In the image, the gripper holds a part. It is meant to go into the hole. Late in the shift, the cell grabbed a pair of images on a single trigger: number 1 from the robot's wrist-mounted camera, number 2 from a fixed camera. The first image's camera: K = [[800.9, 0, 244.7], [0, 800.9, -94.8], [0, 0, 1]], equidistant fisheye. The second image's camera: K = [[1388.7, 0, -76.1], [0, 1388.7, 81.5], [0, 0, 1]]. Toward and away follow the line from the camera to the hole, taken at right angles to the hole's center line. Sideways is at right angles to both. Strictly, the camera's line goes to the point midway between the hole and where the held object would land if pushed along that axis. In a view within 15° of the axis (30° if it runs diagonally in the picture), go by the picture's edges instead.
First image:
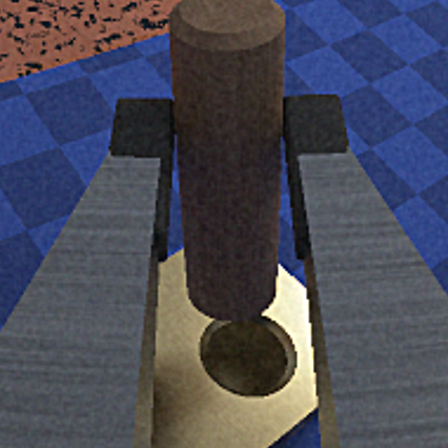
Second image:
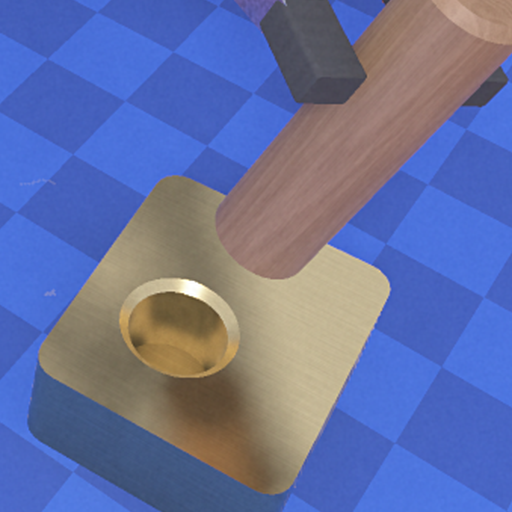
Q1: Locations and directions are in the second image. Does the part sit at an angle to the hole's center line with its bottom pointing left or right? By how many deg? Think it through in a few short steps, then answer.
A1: Bottom at [256, 241]
50 mm back along its center line: [401, 79]
If it were straight, that would be at [318, 52]
The difference has a component of 87.7 px right
At about 6.28 px/mm, that's 87.7 / 6.28 = 14.0 mm
Its rear end leans asin(14.0 / 50) = 16° that way, so its bottom points left
So: left, 16°
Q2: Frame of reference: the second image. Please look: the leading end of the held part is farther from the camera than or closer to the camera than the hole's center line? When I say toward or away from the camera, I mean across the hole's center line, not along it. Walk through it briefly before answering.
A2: The second image: bottom at [256, 241], hole at [179, 326]
The first image: bottom at [232, 292], hole at [248, 353]
Let g be the gap along the axis, d the offset away from the second image's camera, and s the offset to the right in the second image
s ≈ 9.1 mm
In the second image it looks 19.9 mm out along the axis: 0.61 g + 0.8 d - 0.02 s = 19.9
In the first image it looks 10.0 mm out along the axis: 0.5 g - 0.86 d + 0.13 s = 10.0
Solving: g = 26.3 mm, d = 5.0 mm
So: farther
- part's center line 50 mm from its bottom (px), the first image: [228, 117]
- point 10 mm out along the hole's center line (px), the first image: [259, 335]
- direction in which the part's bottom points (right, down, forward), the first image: [0.00, 0.92, 0.40]
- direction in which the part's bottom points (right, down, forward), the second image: [-0.31, 0.62, 0.72]
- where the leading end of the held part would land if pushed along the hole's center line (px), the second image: [229, 322]
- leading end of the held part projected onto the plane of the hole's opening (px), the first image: [206, 344]
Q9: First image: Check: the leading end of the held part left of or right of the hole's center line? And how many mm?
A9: left, 10.0 mm
